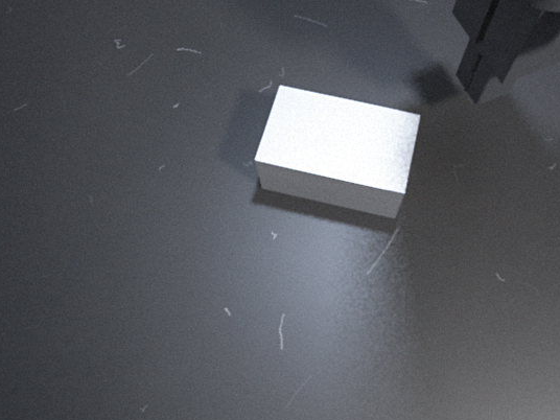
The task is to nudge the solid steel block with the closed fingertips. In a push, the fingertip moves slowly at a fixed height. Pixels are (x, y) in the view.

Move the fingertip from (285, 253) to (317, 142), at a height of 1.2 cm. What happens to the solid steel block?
It slides, and turns clockwise by about 45° (seen from above).

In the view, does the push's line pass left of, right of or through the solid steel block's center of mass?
Left of it

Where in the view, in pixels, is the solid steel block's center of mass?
(338, 153)

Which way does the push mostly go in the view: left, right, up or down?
up
